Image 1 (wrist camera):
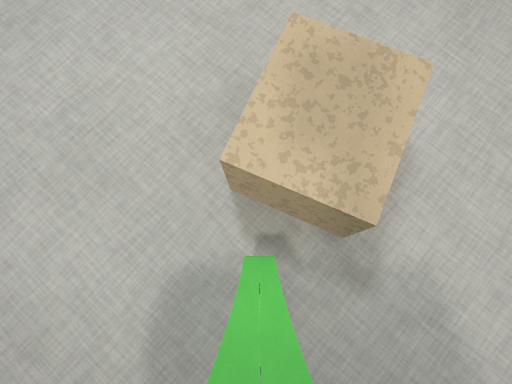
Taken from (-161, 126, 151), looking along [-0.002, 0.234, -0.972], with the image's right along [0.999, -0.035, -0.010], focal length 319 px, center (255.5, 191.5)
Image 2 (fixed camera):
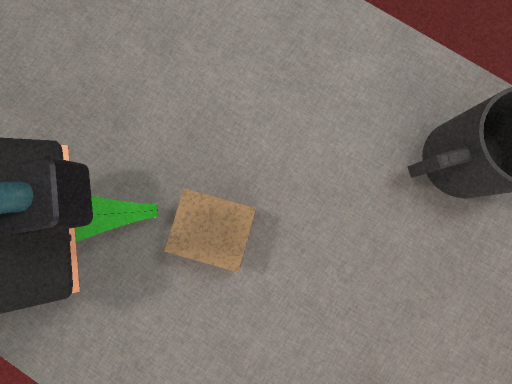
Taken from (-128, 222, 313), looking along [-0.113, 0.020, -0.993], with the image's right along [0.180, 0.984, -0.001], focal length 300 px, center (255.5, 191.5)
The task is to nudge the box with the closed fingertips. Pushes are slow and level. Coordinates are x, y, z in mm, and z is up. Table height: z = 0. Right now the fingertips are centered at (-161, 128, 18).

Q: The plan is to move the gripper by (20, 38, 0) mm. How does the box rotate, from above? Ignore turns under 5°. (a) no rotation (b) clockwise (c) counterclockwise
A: a
